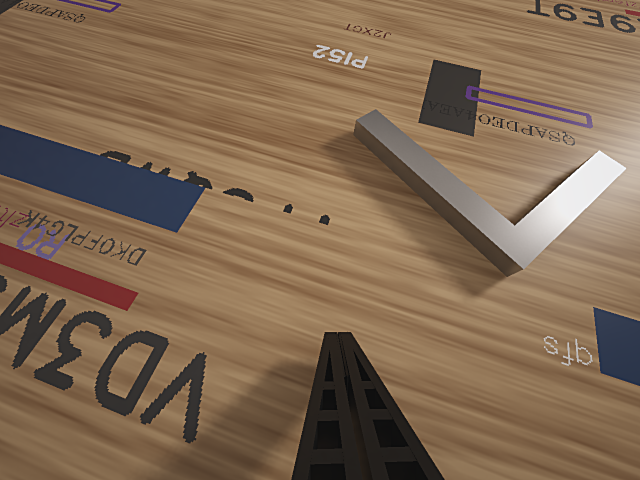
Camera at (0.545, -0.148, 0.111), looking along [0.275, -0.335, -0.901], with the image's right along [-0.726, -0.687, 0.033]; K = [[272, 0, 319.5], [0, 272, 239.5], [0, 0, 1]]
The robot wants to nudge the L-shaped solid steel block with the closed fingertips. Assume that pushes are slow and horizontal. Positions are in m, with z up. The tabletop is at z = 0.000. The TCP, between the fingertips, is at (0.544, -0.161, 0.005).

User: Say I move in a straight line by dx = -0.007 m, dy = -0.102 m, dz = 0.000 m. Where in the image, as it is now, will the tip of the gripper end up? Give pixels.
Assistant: (488, 192)

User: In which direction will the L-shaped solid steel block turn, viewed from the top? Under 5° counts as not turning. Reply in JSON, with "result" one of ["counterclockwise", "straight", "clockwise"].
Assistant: {"result": "straight"}

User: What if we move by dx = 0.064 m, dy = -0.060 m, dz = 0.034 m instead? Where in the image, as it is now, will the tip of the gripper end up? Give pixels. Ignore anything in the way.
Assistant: (325, 98)

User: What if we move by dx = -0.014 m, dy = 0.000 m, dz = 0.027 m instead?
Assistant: (387, 378)
